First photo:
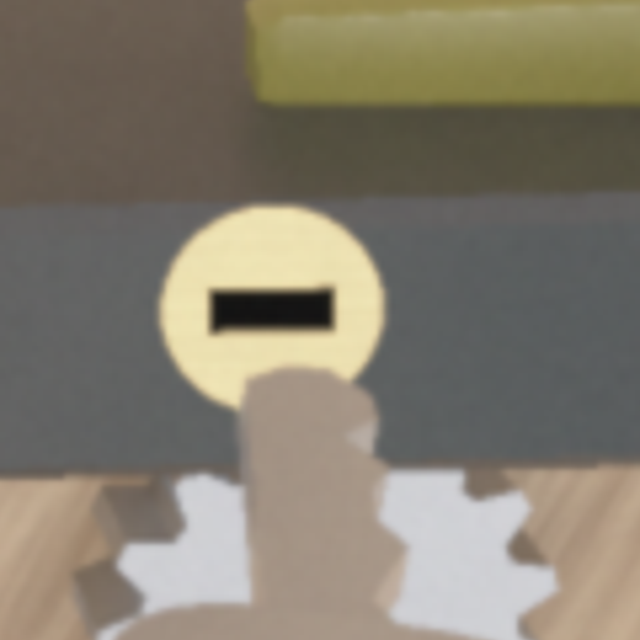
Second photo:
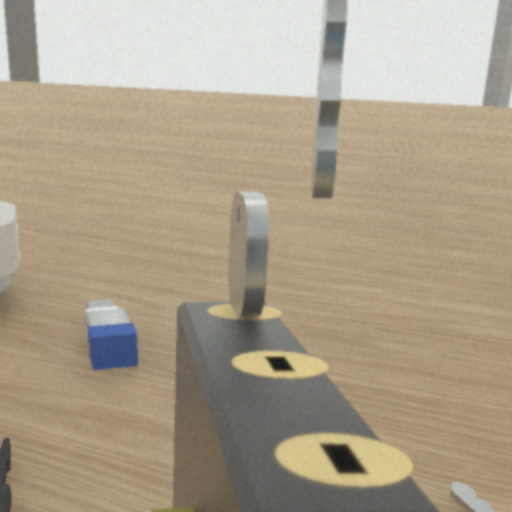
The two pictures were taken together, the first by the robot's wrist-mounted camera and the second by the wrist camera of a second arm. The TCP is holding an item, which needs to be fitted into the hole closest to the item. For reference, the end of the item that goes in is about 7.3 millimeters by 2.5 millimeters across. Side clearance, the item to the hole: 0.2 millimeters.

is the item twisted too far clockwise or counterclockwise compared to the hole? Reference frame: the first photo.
clockwise
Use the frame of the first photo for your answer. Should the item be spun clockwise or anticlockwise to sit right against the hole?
anticlockwise
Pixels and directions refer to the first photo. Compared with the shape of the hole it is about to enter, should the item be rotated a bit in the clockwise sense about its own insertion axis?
No
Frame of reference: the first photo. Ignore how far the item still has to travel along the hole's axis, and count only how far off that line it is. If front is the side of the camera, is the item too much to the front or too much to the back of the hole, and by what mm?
Too much to the front, 4.3 mm.
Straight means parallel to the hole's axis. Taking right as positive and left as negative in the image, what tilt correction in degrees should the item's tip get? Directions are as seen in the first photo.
-2.3°
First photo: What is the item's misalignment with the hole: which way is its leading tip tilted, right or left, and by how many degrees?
Right, 2.3 degrees
